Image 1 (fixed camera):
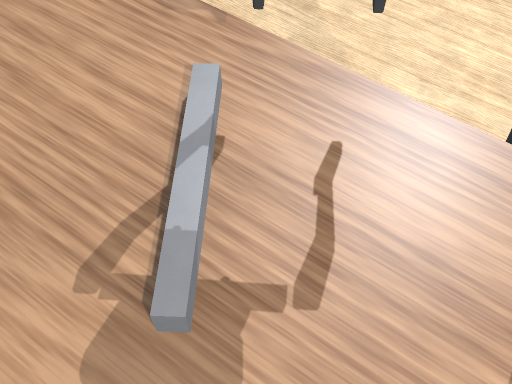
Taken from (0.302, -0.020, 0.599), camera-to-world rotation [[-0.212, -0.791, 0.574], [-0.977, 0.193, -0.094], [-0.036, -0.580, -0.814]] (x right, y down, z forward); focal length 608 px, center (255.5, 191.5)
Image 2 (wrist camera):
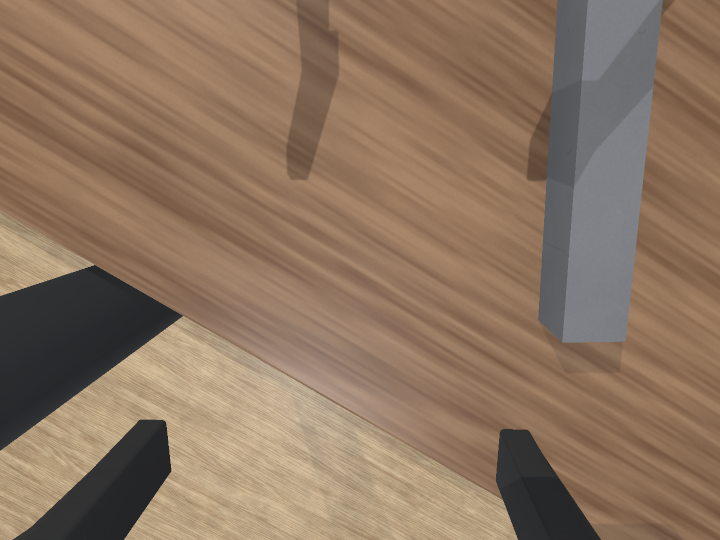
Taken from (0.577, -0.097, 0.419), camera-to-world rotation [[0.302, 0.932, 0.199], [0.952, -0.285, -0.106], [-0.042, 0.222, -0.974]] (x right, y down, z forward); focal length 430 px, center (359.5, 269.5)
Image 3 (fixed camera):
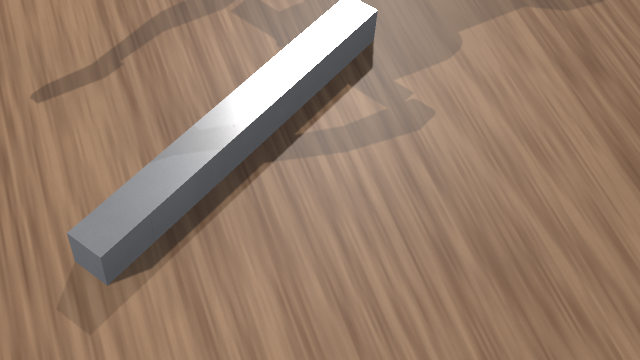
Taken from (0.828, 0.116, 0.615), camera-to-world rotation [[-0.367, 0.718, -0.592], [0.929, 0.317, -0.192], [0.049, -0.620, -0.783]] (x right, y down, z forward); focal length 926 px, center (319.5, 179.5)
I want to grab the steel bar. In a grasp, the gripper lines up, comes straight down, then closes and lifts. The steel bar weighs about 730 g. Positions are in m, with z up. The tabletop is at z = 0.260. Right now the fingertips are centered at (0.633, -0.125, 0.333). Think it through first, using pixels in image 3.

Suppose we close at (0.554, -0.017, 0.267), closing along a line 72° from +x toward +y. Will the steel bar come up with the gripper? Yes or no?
Open fingertips: (185, 96) and (296, 171)
Their height above the table: 0.007 m
Way in: clear.
The fingers overlap it by 0.015 m from their tips.
Width at the pads: 0.020 m
Once gripped, the pads press on it head-on.
Weight: about 730 g
Center of mass: (239, 124), 0.001 m horizontally from the middle of where it's gripped
The pads can hold that.
Answer: Yes
